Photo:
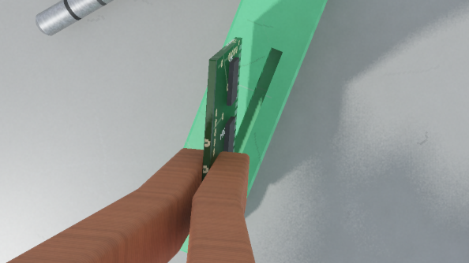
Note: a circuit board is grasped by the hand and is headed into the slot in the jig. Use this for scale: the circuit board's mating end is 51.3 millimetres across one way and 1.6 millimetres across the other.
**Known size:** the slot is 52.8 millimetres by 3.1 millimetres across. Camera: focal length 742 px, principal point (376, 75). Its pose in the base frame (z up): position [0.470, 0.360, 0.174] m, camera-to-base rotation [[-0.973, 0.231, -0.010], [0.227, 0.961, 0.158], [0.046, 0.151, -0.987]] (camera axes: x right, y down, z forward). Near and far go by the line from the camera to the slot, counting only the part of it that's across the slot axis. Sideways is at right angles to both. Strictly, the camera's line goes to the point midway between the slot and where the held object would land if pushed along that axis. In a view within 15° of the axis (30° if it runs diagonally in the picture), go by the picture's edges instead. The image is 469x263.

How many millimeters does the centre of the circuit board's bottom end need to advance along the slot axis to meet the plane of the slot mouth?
5.3 mm
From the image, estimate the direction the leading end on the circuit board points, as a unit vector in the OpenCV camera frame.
[-0.03, -0.18, 0.98]
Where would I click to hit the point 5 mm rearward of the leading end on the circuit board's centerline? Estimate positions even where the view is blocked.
(228, 145)
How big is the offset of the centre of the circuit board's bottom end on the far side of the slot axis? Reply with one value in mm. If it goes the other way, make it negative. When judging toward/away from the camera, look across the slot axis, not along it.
-1.8
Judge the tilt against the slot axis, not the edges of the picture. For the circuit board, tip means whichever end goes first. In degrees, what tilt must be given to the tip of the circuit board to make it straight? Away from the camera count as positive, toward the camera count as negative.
+2°
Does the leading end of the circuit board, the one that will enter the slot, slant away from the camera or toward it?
toward
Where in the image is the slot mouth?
(239, 144)
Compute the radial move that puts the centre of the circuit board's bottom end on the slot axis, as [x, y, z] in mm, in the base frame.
[-0.3, 2.8, 0.0]
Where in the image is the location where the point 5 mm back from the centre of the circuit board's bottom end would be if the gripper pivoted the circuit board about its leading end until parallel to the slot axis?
(229, 144)
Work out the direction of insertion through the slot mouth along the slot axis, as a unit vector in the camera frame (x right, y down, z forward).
[-0.05, -0.15, 0.99]
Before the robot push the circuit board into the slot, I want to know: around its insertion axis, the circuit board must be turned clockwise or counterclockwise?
Clockwise
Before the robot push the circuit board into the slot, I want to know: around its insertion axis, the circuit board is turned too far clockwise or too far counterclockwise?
Too far counterclockwise
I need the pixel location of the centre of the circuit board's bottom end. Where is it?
(232, 139)
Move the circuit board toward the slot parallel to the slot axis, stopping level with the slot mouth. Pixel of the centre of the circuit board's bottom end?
(235, 134)
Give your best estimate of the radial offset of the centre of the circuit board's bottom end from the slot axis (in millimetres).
2.8
